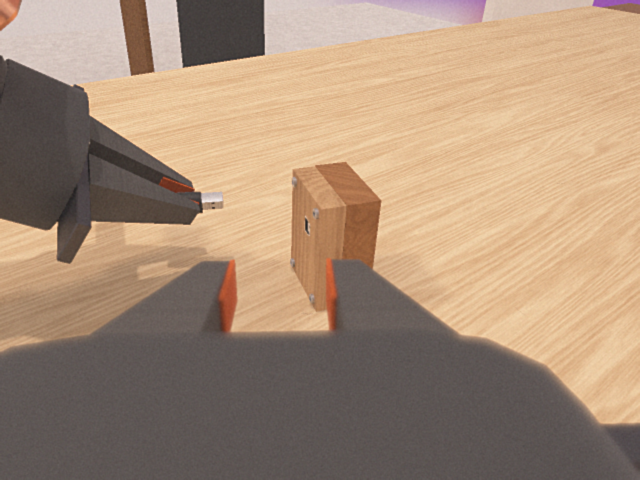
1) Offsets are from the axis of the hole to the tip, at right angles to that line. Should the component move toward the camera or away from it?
toward

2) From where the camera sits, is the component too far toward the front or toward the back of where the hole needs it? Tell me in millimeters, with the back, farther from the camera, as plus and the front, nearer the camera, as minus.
+33.0 mm

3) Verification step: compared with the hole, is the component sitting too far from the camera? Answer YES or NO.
YES

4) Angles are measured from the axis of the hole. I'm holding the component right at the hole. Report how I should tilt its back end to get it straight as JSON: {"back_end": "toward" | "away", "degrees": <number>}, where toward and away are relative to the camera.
{"back_end": "toward", "degrees": 10}

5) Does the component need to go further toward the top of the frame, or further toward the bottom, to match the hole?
Further toward the bottom

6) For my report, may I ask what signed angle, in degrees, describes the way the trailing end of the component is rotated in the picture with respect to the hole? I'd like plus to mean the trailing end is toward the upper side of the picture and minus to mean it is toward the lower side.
+4°

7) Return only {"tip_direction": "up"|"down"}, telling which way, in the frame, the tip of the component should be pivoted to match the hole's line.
{"tip_direction": "up"}
